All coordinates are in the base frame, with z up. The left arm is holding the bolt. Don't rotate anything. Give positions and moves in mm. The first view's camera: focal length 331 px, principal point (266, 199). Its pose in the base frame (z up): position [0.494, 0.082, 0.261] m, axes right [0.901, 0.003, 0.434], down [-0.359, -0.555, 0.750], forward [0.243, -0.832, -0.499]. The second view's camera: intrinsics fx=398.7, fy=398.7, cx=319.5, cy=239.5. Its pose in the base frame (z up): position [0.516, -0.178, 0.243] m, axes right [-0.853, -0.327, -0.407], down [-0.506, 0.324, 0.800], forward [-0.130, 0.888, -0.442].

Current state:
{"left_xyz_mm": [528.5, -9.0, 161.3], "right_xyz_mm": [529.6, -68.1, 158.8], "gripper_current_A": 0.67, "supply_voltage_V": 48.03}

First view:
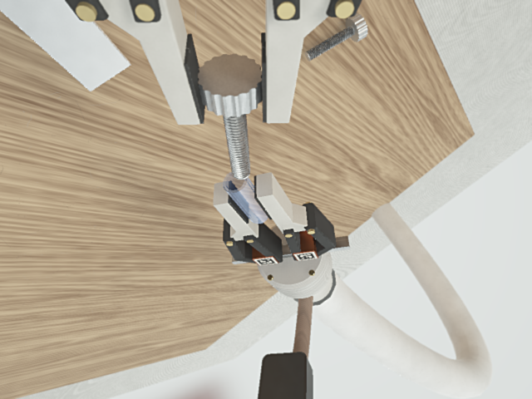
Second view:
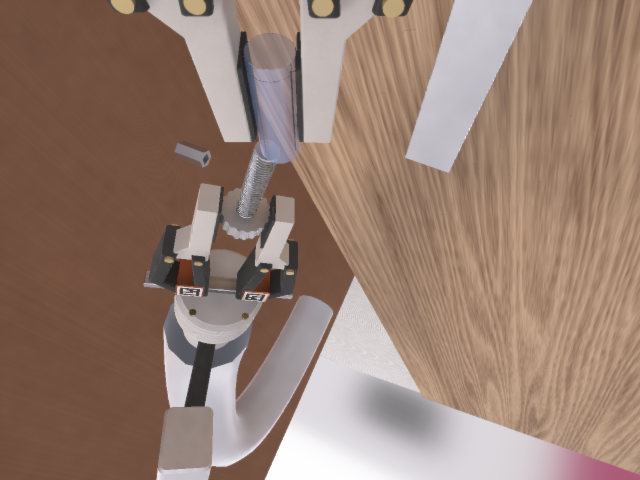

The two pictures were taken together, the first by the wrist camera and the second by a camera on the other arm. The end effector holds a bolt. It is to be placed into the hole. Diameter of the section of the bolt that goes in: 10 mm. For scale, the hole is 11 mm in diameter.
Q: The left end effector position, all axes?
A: [528.5, -9.0, 161.3]
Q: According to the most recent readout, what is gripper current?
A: 0.67 A
